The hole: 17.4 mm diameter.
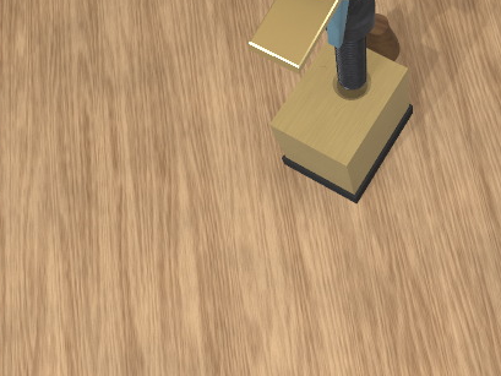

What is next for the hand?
Tilt the gripped bolt's top 3° left, pivoting on its bottom. Move the gripped bolt 0.6 mm left and 0.8 mm to the near side. Then guide it straight in.
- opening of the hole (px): x=352, y=82
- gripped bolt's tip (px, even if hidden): x=352, y=77
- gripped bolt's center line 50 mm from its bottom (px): x=349, y=28
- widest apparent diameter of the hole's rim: 32 px
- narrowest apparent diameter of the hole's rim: 28 px
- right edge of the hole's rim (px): x=367, y=79
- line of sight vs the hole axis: 27°
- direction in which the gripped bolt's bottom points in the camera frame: [-0.03, 0.35, 0.94]
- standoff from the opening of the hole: 4.0 mm
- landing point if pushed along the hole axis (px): x=352, y=81
